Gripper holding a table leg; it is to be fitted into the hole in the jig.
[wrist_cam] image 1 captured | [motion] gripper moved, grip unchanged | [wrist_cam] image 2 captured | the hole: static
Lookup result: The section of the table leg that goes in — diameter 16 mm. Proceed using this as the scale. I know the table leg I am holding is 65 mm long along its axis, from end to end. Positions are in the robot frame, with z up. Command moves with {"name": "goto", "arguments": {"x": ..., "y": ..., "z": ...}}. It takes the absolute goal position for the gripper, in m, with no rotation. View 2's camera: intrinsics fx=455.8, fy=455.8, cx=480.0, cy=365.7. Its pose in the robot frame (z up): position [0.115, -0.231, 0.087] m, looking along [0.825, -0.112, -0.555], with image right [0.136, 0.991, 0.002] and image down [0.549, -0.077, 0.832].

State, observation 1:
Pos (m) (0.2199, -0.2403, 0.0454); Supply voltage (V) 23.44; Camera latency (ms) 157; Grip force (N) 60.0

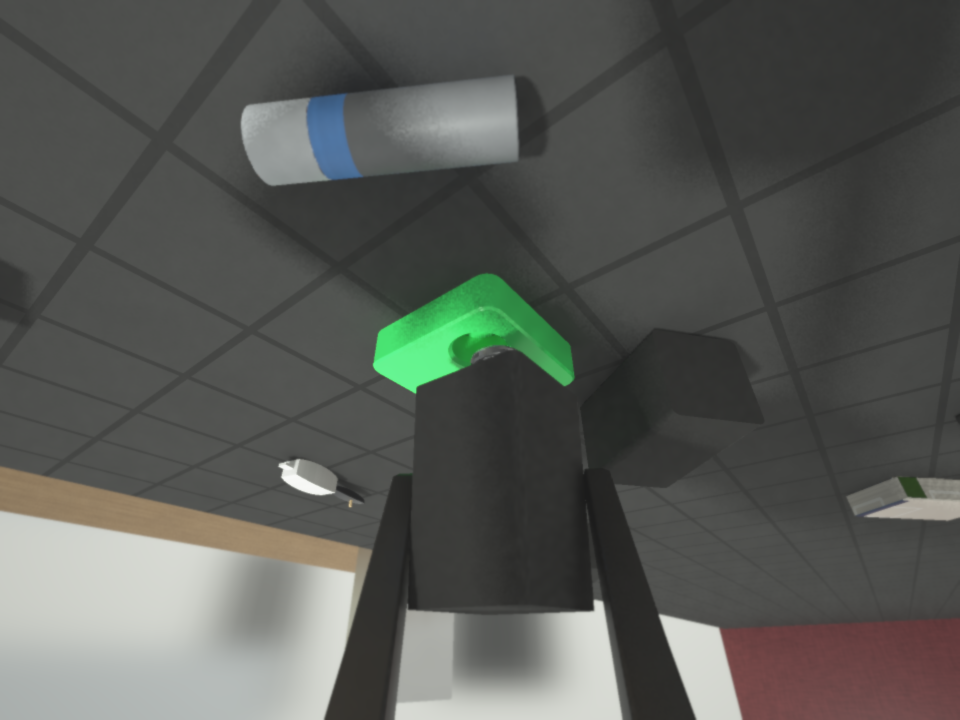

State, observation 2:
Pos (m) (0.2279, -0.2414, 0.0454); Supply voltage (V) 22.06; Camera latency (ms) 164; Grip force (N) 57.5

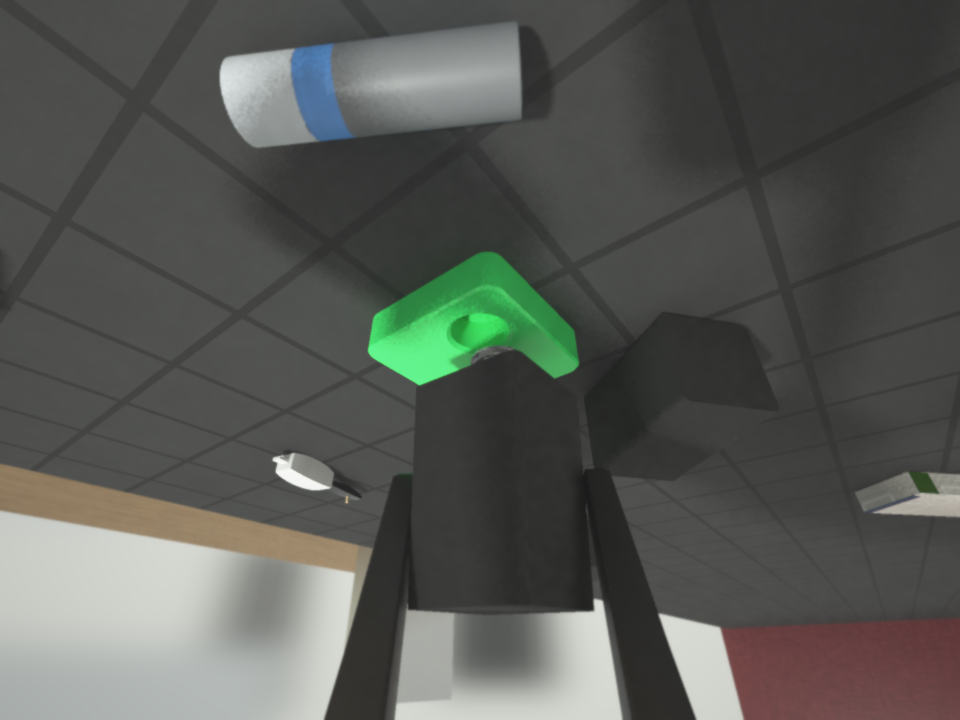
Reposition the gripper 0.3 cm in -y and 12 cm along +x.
{"name": "goto", "arguments": {"x": 0.3479, "y": -0.2444, "z": 0.0454}}
